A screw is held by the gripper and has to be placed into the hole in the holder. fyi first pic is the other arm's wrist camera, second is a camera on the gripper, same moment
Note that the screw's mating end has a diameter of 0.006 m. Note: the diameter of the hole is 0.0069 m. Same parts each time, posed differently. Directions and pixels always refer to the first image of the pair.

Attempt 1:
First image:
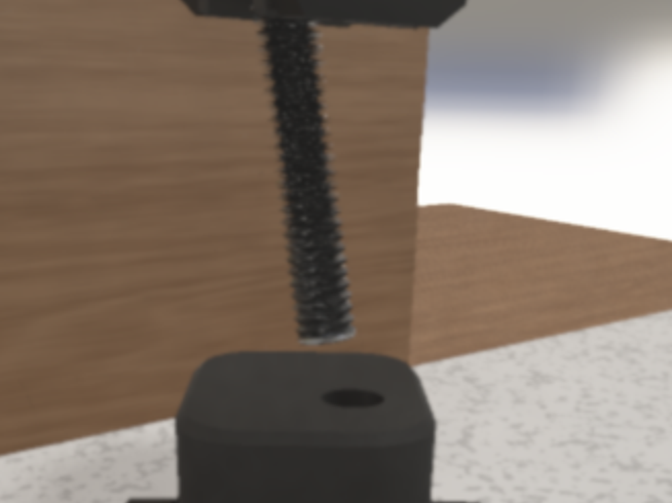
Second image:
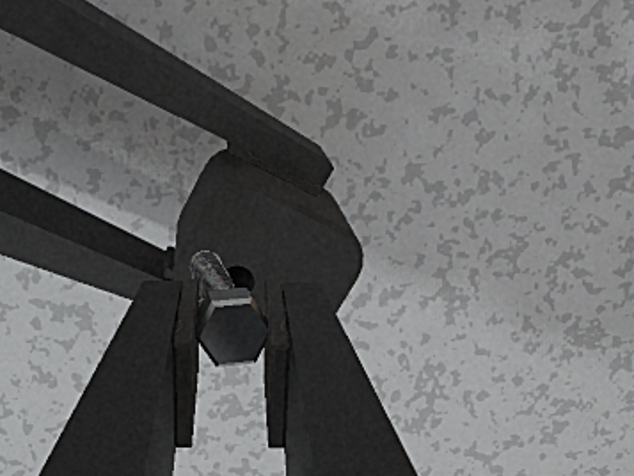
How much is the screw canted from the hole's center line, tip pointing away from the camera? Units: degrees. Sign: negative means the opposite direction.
-1
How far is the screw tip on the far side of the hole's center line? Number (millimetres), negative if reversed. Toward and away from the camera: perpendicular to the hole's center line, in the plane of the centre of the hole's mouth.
-8.4
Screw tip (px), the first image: (326, 338)
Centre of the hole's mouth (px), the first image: (352, 398)
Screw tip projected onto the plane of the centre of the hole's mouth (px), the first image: (324, 422)
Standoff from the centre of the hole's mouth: 8.6 mm

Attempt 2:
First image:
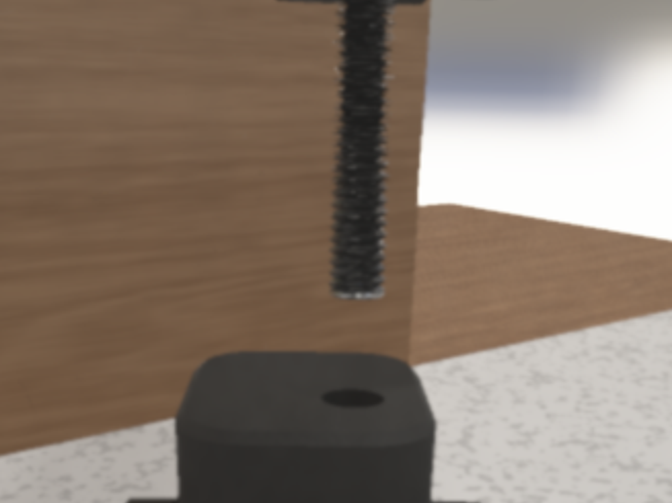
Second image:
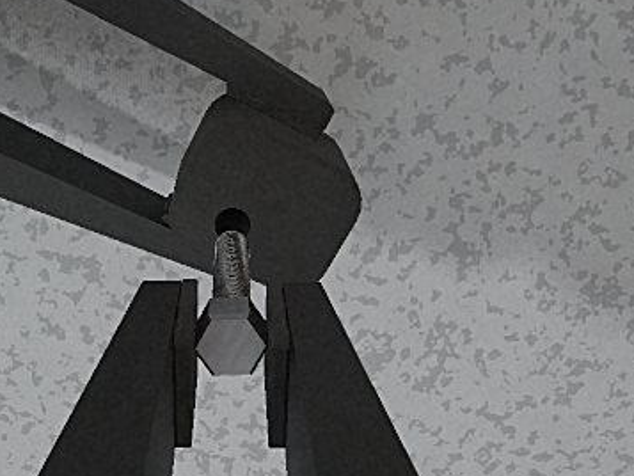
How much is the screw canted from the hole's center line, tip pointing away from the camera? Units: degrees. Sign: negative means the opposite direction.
0
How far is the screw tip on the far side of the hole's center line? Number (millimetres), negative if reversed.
0.0
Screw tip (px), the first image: (356, 294)
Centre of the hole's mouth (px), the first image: (352, 398)
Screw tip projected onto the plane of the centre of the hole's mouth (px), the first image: (352, 398)
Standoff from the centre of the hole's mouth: 11.2 mm

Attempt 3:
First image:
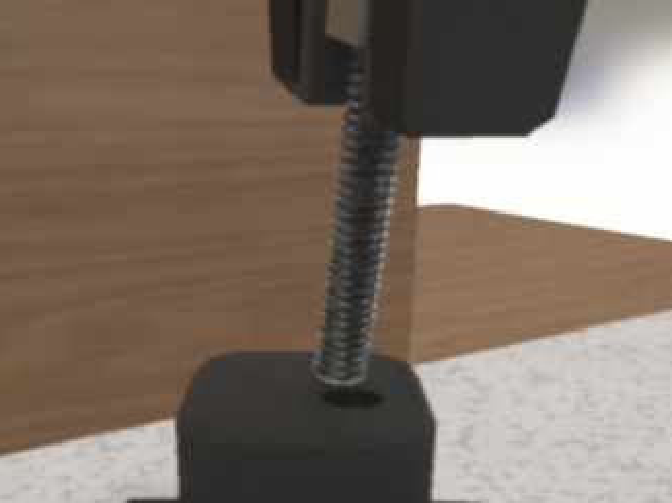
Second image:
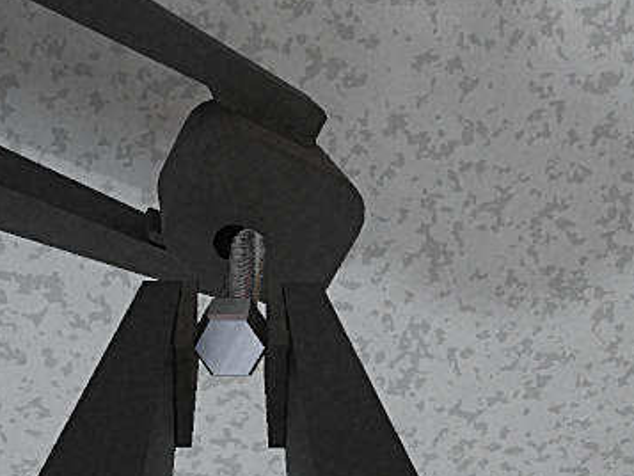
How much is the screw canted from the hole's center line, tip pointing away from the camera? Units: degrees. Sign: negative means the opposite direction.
10
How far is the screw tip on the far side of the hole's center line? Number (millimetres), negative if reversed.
2.3
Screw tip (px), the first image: (338, 374)
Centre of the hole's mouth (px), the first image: (352, 398)
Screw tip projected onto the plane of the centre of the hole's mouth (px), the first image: (338, 391)
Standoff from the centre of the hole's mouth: 1.9 mm
